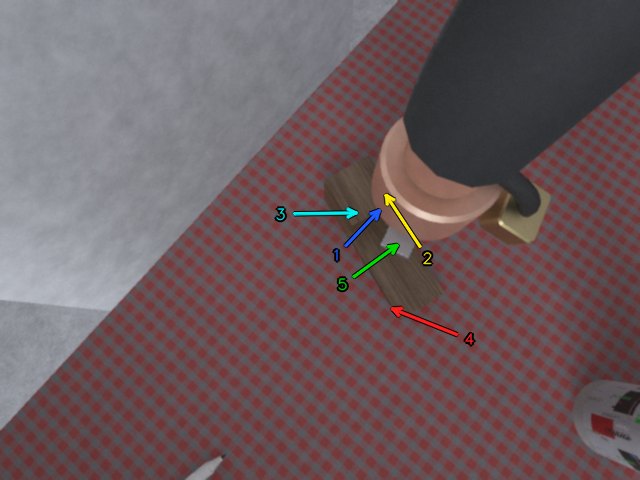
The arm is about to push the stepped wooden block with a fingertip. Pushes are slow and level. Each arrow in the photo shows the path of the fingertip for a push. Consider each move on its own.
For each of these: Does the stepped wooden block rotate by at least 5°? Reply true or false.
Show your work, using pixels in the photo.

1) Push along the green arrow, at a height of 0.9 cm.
Center of mass: [370, 220]
Path: [353, 276] to [397, 245]
Looking along the push, its line passes 3.5 cm right of the center of mass.
Pushing on the right turns it counterclockwise.
Answer: true

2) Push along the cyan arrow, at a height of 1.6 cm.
Center of mass: [370, 220]
Path: [294, 213] to [355, 212]
Looking along the push, its line passes 0.9 cm left of the center of mass.
Pushing on the left turns it clockwise.
Answer: true

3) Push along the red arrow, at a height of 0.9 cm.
Center of mass: [370, 220]
Path: [456, 334] to [392, 308]
Looking along the push, its line passes 7.3 cm left of the center of mass.
Pushing on the left turns it clockwise.
Answer: true
